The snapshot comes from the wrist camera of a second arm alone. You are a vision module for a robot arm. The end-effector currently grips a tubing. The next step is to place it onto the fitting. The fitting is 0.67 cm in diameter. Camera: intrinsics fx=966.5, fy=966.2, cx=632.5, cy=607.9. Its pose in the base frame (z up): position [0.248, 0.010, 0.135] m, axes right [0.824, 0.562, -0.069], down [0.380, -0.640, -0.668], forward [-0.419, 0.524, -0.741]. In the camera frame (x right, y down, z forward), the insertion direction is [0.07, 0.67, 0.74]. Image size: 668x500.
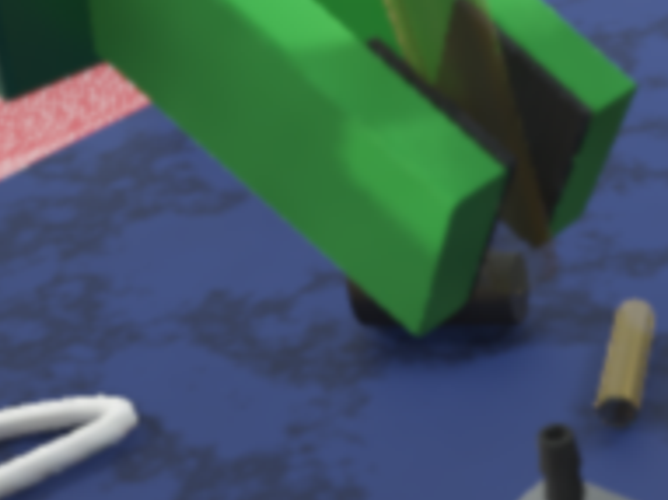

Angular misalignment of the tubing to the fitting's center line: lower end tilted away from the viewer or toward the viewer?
away
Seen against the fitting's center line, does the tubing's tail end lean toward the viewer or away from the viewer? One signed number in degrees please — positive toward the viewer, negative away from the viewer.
+6
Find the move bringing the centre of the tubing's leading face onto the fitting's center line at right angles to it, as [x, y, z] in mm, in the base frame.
[0.0, 1.3, 0.0]
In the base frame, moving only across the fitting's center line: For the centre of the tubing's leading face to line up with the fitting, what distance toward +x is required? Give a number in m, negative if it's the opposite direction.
0.000
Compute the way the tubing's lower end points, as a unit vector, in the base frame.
[0.02, 0.16, -0.99]
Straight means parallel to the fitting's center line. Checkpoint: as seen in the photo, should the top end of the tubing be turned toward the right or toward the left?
right
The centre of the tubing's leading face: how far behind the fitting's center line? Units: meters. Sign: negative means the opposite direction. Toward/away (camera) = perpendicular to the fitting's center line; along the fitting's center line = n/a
-0.001
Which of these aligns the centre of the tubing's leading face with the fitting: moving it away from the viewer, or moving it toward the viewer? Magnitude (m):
away, 0.001 m
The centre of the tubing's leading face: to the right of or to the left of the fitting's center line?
left
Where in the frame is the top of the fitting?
[555, 433]
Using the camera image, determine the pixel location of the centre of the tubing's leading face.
[521, 270]
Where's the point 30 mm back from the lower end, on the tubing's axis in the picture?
[440, 15]
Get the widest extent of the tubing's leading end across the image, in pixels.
76 px
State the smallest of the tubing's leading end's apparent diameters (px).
45 px
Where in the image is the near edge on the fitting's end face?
[557, 444]
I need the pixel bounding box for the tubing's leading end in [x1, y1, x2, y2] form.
[484, 246, 558, 295]
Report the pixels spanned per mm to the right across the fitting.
6.9
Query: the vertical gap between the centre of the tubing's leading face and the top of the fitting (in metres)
0.026 m
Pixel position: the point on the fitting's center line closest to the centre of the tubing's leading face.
[528, 265]
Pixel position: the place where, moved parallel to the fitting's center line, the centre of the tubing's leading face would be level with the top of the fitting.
[549, 439]
